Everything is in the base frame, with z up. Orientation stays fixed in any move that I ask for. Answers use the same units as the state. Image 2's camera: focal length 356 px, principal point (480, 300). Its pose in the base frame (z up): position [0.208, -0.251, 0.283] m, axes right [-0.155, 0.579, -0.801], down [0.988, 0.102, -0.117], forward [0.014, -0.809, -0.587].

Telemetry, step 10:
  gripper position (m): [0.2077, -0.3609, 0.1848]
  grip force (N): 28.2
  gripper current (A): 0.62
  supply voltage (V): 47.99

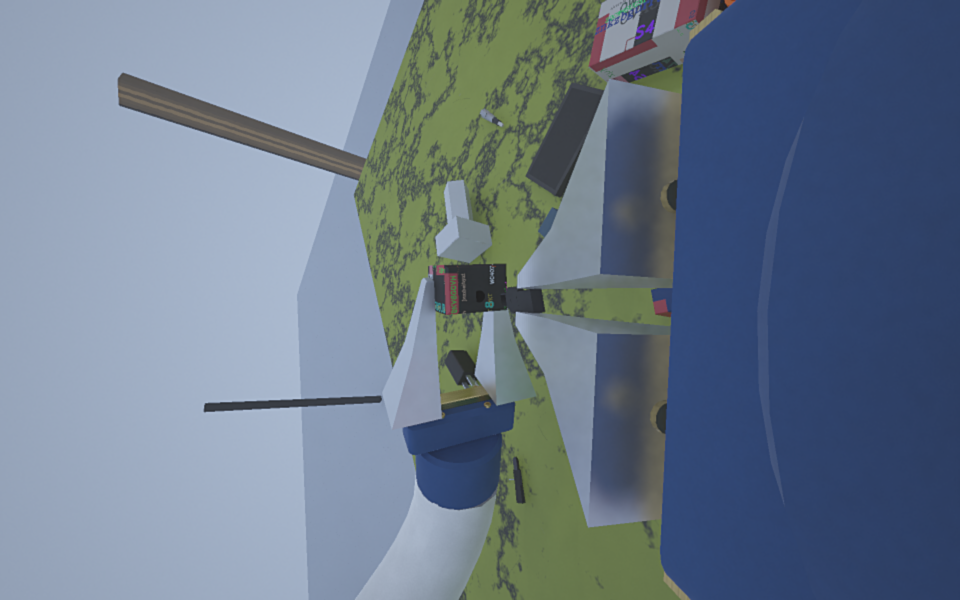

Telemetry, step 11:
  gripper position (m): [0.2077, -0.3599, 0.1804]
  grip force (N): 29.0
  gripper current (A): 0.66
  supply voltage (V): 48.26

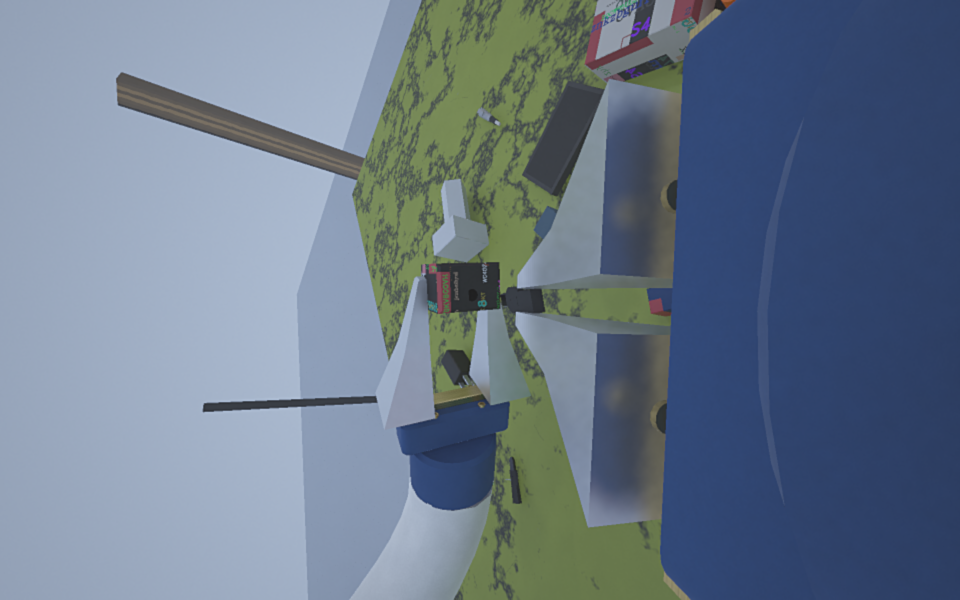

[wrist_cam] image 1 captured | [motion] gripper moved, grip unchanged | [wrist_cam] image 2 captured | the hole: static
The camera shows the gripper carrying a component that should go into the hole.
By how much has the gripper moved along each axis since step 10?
[0.0000, 0.0010, -0.0044]

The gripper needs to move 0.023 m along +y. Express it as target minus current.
[0.0000, 0.0230, 0.0000]
